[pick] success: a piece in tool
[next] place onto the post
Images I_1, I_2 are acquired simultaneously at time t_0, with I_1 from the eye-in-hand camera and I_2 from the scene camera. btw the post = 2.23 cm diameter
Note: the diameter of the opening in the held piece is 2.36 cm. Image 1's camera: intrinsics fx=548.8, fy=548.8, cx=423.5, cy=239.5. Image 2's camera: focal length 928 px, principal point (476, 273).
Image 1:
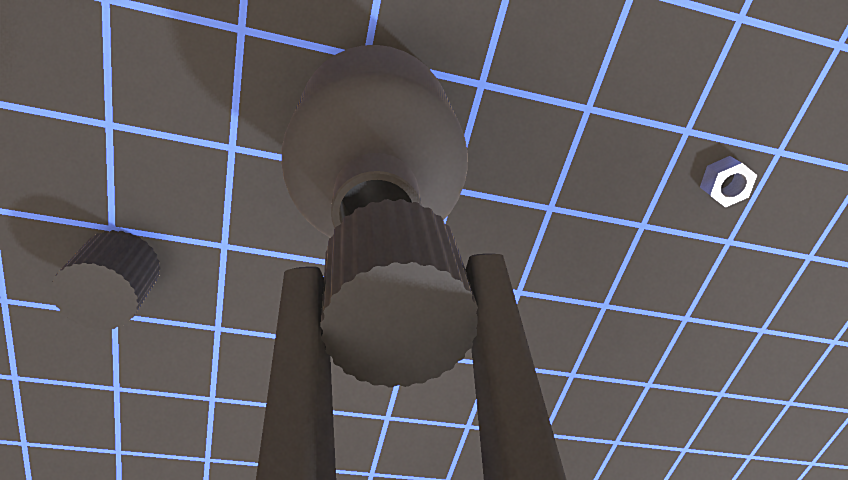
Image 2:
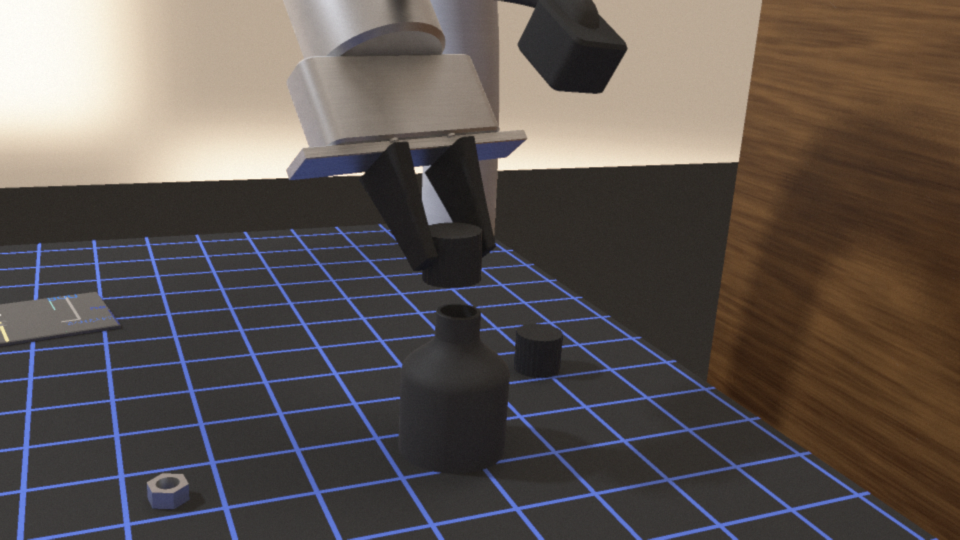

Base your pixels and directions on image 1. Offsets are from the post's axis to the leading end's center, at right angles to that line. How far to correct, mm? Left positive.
3 mm
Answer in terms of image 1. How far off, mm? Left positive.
-3 mm
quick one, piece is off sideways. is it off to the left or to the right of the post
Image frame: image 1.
to the right
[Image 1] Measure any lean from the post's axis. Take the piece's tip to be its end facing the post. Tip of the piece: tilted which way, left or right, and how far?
2° to the left
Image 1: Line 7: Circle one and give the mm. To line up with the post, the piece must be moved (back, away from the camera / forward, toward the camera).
Forward, toward the camera, 3 mm
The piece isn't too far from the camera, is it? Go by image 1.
Yes, it is.
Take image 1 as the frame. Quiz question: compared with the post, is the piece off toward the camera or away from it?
Away from it
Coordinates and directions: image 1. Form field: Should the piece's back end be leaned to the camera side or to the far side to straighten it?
The back end should be leaned 2° to the camera side.
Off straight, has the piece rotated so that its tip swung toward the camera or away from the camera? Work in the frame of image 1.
Toward the camera
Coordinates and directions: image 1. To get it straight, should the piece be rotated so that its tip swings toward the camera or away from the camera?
Away from the camera
